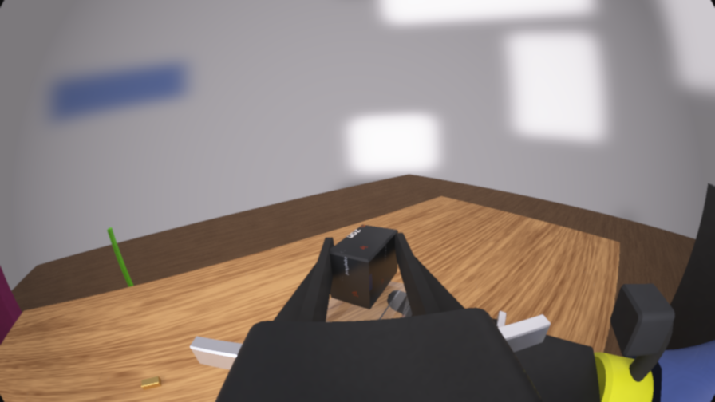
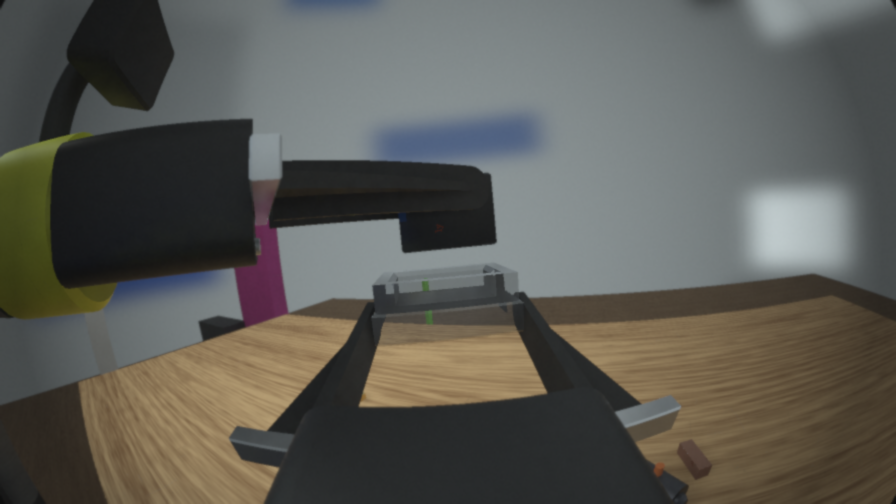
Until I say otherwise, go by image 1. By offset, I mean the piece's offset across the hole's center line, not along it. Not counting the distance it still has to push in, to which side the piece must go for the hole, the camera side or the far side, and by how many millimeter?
To the camera side, 2.3 mm.

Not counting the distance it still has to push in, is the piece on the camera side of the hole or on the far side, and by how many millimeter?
On the far side, 2.3 mm.

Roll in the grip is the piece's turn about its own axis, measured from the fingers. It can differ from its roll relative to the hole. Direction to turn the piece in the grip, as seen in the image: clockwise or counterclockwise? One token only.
counterclockwise

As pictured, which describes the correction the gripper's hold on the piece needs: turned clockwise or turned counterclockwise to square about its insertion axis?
It needs to be turned counterclockwise.

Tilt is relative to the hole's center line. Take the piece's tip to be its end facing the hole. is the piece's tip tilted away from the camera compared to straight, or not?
yes

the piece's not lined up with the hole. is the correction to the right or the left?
to the left

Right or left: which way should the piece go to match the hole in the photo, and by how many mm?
Left, 2.1 mm
